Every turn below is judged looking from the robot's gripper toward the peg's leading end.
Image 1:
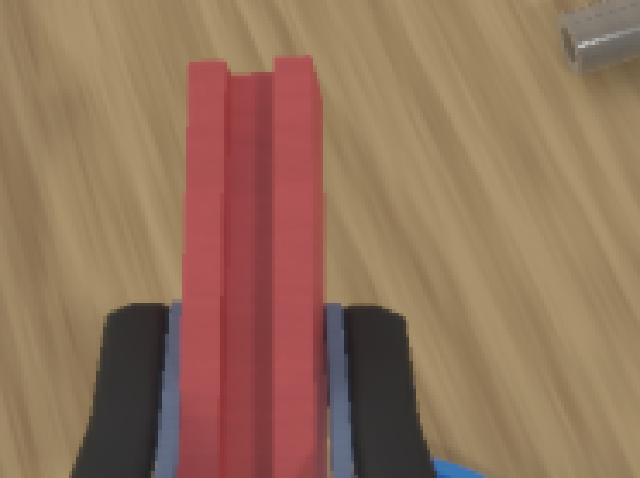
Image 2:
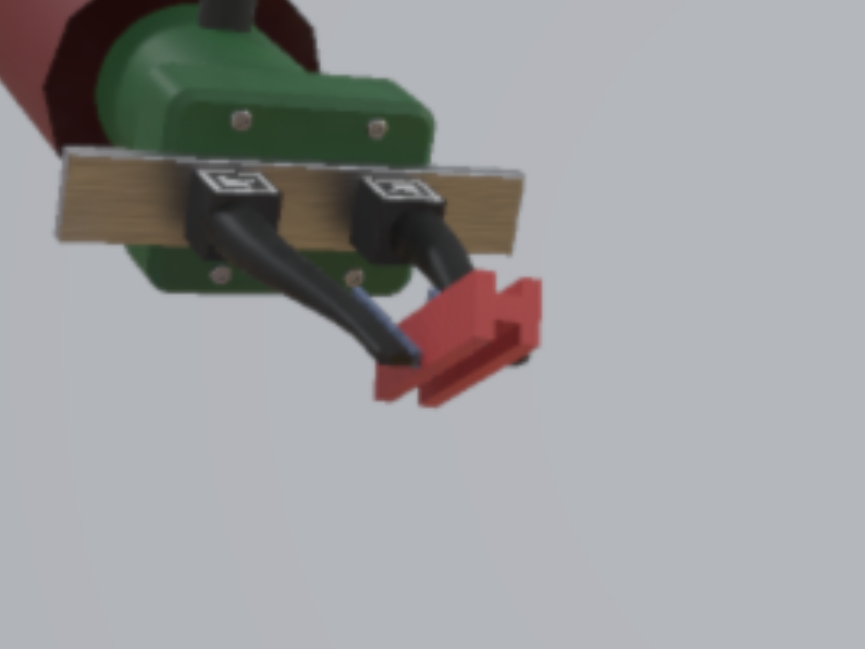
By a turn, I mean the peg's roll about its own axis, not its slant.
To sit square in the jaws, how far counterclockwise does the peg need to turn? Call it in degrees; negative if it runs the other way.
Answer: -8
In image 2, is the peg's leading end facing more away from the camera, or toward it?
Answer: toward
